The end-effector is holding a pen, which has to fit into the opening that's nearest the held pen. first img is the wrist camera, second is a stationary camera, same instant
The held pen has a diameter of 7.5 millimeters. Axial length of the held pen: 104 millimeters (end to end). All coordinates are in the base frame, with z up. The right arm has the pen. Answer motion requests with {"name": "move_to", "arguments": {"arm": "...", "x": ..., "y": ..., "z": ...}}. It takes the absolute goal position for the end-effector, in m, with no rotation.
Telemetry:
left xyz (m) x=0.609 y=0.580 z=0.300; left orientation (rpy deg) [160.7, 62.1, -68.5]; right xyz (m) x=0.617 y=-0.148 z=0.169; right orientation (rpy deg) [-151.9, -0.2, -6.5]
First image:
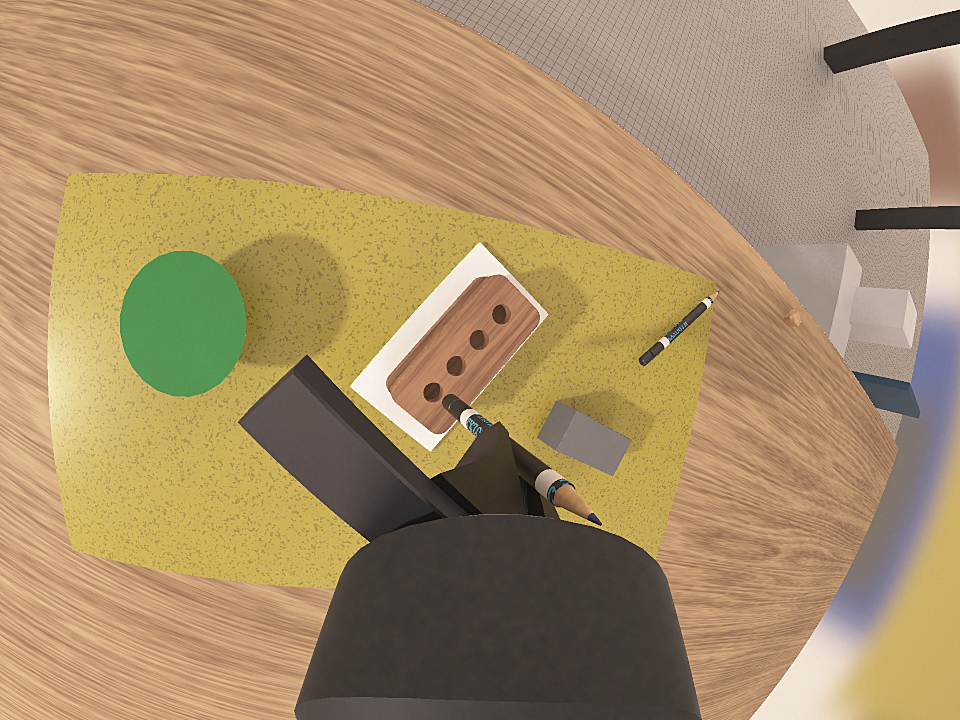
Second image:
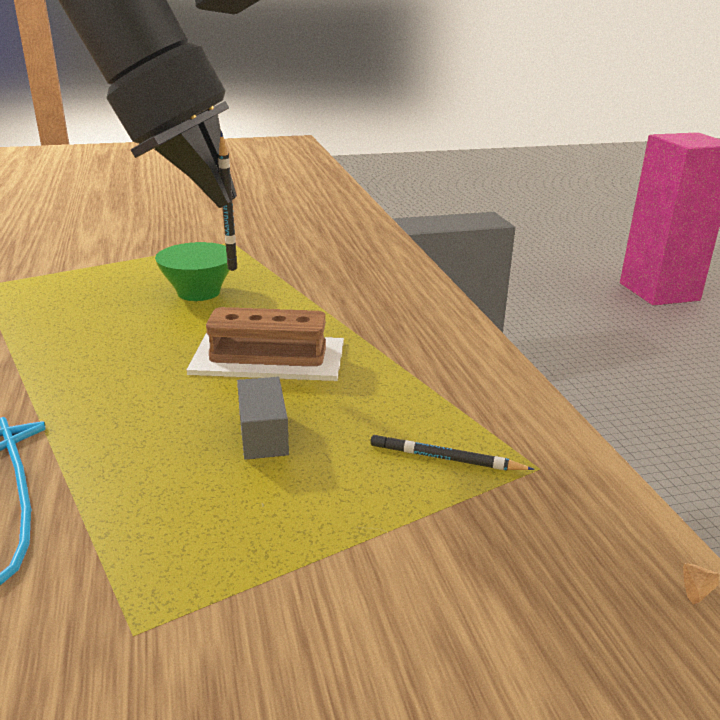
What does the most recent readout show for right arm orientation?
[-151.9, -0.2, -6.5]

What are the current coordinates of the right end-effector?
x=0.617 y=-0.148 z=0.169

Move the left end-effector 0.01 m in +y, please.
{"name": "move_to", "arguments": {"arm": "left", "x": 0.609, "y": 0.590, "z": 0.300}}
